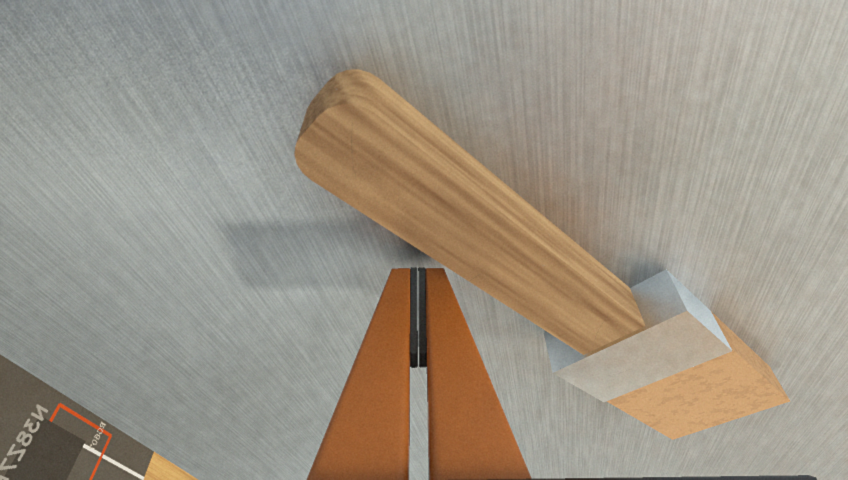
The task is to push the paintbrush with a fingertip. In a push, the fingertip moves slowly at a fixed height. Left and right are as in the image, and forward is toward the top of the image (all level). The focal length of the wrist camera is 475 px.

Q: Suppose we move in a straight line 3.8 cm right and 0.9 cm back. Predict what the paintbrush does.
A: It slides, and turns clockwise by about 10° (seen from above).

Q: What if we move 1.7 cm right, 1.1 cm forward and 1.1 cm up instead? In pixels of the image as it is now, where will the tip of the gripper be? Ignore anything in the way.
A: (496, 279)

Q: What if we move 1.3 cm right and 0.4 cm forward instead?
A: (473, 264)

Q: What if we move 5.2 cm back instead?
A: (419, 381)

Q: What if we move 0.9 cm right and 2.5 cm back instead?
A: (449, 334)

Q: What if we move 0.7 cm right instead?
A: (446, 274)
